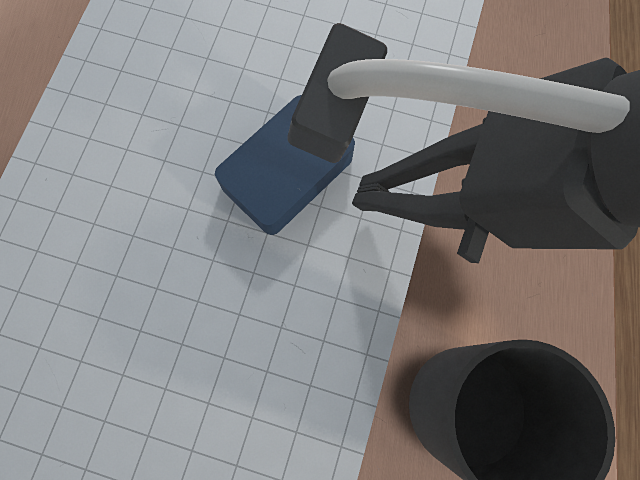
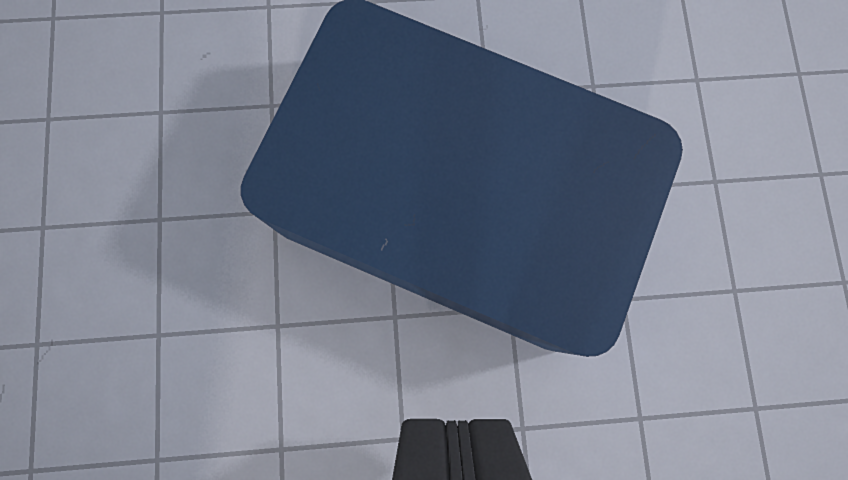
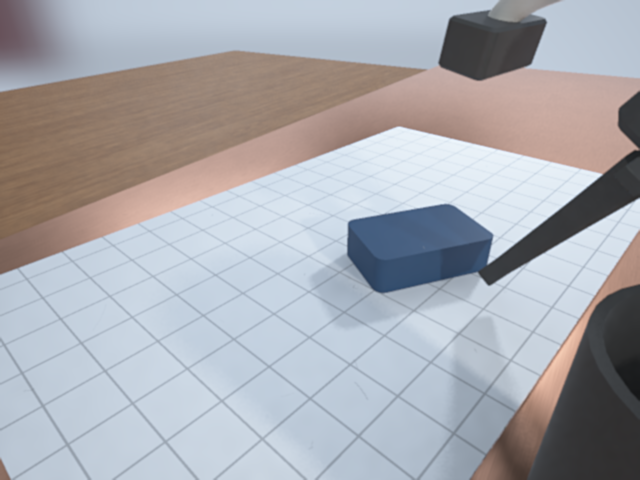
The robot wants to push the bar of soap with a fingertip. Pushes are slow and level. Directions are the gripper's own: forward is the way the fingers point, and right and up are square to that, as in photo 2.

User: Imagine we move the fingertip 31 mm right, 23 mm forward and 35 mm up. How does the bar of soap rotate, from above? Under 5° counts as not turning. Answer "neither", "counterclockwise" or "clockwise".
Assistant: counterclockwise
